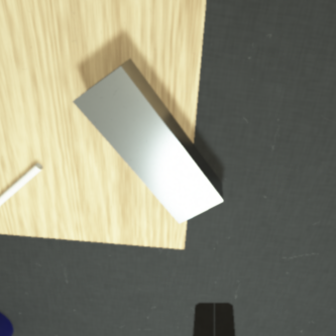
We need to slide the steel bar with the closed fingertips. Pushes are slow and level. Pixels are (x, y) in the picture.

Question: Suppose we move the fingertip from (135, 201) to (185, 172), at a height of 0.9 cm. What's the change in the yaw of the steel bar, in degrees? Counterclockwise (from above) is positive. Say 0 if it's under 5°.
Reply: 24
